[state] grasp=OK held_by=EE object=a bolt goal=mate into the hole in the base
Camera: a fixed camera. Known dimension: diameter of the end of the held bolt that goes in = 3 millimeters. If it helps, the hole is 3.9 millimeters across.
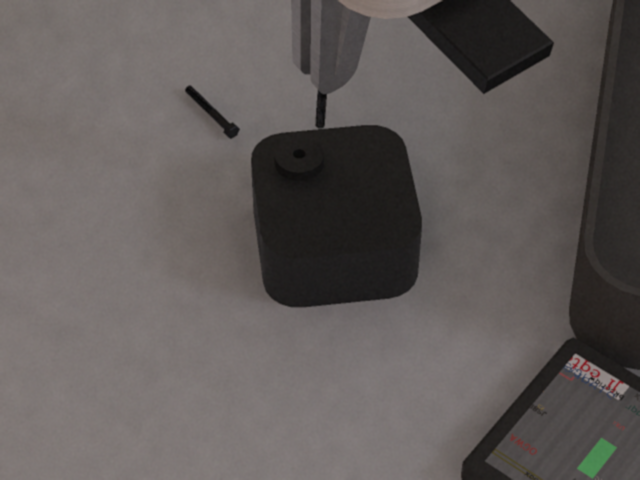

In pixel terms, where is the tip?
(319, 125)

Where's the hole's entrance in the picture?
(299, 153)

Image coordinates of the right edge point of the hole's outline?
(305, 153)

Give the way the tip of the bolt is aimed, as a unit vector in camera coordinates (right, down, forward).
[-0.04, 0.59, 0.81]

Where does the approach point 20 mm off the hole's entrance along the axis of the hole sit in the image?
(298, 107)

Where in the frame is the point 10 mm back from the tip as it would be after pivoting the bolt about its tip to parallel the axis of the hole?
(320, 102)

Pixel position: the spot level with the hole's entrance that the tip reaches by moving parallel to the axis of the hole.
(319, 136)

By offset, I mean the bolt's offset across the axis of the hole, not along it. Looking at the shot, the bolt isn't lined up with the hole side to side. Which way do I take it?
Left

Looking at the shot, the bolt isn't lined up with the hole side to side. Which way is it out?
Right

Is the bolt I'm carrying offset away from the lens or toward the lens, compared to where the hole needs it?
It's offset away from the lens.

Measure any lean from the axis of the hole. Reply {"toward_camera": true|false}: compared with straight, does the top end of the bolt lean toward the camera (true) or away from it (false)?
{"toward_camera": true}

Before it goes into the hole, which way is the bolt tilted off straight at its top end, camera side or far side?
Camera side

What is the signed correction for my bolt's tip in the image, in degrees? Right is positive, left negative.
2°

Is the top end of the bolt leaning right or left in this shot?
Right.
